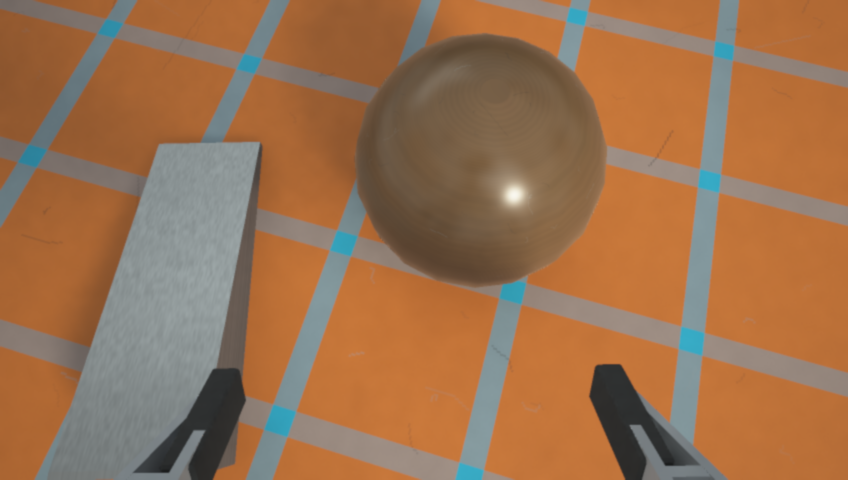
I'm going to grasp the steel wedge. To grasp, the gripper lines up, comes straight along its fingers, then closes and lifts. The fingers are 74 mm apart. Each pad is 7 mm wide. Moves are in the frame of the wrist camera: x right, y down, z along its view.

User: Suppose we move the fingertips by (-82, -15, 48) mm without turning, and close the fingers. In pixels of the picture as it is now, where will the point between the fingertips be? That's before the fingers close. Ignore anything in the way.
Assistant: (156, 290)

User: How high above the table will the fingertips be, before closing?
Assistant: 10 mm

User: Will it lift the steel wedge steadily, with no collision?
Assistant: Yes
